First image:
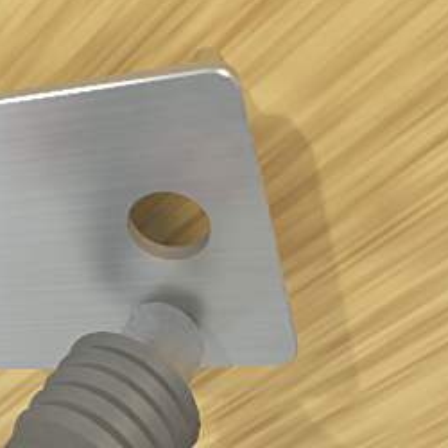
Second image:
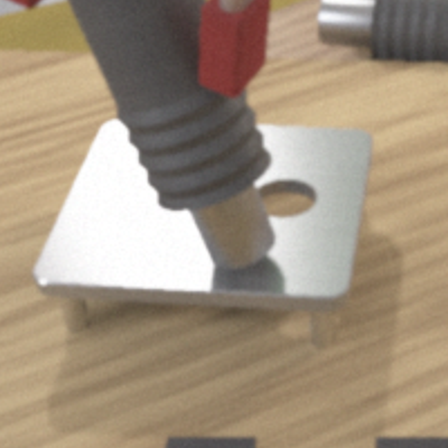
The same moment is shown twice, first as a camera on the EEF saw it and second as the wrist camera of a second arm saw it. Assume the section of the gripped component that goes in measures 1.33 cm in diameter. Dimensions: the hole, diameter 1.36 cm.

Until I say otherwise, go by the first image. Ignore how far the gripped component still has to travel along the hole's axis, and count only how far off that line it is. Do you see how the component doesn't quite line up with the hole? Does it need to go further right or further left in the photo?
It needs to go further left.

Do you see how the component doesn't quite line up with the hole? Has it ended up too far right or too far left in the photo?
It's ended up too far right.

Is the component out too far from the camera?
Yes

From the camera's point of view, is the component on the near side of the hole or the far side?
The far side.

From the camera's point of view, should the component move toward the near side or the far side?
Toward the near side.

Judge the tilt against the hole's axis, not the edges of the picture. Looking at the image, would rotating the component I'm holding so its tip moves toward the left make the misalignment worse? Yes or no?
No

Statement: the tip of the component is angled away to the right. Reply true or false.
true

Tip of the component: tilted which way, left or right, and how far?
19° to the right
